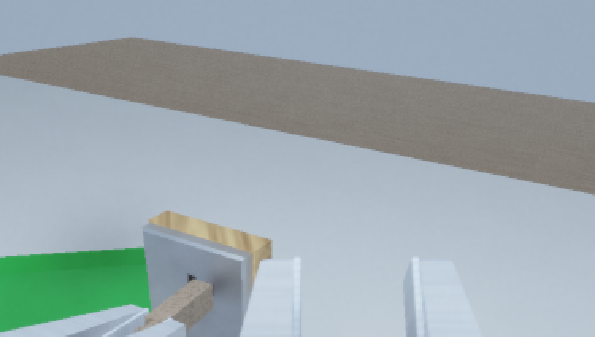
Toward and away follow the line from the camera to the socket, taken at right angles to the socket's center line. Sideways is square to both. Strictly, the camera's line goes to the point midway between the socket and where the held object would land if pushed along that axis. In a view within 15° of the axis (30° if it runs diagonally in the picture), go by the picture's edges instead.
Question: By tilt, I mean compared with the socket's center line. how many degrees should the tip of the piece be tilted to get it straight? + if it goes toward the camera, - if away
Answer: +4°

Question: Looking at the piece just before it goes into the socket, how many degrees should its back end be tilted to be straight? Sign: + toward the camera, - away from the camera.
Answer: -4°

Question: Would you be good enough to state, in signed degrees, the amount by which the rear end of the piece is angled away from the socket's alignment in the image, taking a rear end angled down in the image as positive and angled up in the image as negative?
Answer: +4°

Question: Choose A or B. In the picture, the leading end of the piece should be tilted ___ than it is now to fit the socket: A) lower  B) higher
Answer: A

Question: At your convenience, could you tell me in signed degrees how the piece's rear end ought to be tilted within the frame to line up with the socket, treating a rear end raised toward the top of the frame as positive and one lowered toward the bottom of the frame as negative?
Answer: +4°

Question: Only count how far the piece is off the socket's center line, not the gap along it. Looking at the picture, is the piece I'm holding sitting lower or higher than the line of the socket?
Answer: lower

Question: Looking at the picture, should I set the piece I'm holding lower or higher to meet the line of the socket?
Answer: higher

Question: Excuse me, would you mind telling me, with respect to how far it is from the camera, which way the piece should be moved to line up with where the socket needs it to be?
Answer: Farther from the camera
